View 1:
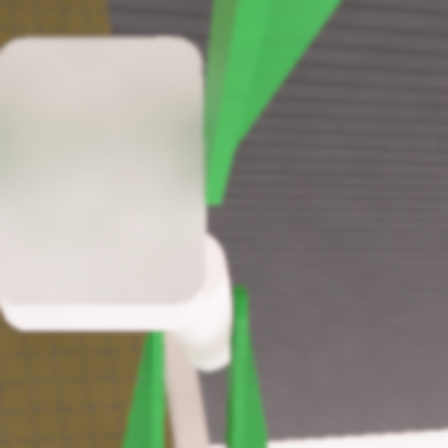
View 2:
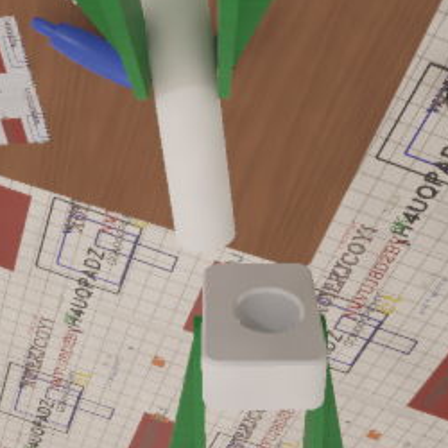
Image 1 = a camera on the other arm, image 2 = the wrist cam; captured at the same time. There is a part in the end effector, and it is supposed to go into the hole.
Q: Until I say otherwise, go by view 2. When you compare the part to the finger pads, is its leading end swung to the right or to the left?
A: Right

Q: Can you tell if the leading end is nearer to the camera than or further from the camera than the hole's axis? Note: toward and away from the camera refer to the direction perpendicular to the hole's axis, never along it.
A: Nearer

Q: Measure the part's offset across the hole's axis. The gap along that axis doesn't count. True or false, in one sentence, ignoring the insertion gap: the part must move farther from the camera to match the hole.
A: True, it must move farther from the camera.

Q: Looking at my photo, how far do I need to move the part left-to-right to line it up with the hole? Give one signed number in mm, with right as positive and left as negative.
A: +16.5 mm

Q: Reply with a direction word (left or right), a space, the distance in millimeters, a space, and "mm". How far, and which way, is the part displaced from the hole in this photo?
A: left 16.5 mm

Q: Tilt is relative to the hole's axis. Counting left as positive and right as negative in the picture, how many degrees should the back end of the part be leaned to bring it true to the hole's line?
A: -6°

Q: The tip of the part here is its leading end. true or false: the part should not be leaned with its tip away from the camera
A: false

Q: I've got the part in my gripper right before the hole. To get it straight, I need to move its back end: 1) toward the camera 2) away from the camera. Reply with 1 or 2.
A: 1
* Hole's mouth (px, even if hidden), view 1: (89, 207)
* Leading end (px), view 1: (185, 267)
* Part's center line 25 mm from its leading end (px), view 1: (193, 293)
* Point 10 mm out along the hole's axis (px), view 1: (92, 226)
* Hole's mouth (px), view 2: (268, 309)
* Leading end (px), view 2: (205, 236)
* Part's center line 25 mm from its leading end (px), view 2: (193, 145)
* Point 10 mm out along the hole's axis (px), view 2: (269, 279)
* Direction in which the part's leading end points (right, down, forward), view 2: [0.12, 0.89, 0.43]
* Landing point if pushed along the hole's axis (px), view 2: (207, 316)
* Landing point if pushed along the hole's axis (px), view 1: (190, 222)

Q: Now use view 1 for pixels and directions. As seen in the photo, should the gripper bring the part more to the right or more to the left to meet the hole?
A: It should bring it more to the left.
